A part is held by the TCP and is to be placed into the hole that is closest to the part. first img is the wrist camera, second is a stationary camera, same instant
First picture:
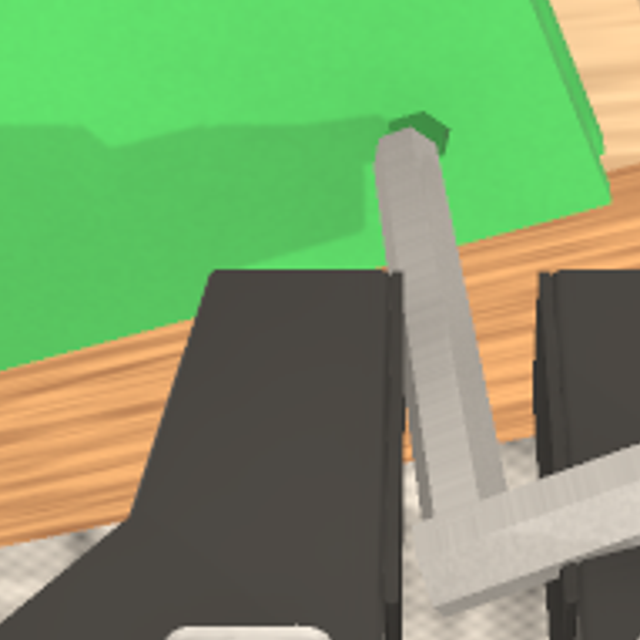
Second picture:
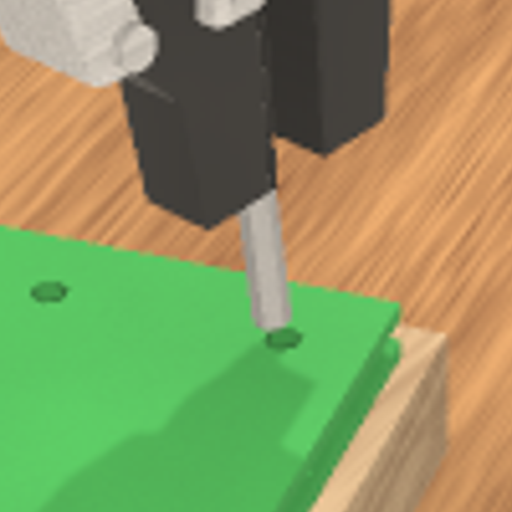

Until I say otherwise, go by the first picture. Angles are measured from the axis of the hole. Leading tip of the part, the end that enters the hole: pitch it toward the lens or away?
Toward the lens

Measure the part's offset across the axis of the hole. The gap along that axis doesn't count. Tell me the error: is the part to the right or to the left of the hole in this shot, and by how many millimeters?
To the left, 0.9 millimeters

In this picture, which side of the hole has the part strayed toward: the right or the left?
It has strayed toward the left.

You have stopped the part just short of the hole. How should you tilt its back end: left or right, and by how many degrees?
Left, 6°

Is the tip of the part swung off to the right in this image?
No.
